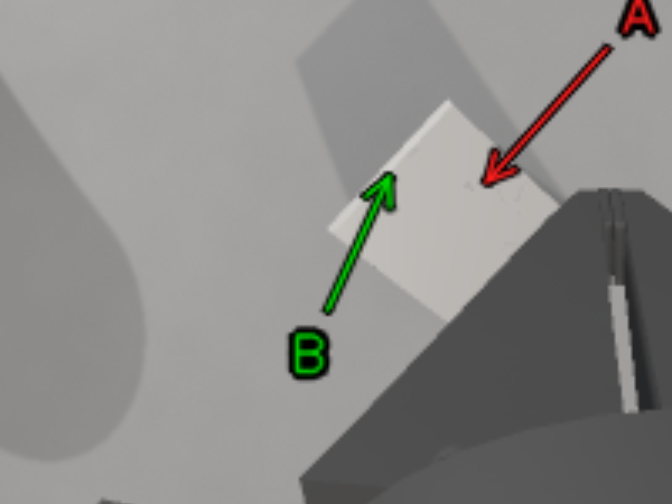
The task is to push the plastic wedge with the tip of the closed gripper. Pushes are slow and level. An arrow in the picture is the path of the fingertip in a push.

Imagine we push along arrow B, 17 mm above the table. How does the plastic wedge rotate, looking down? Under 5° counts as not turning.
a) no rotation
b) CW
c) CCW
b
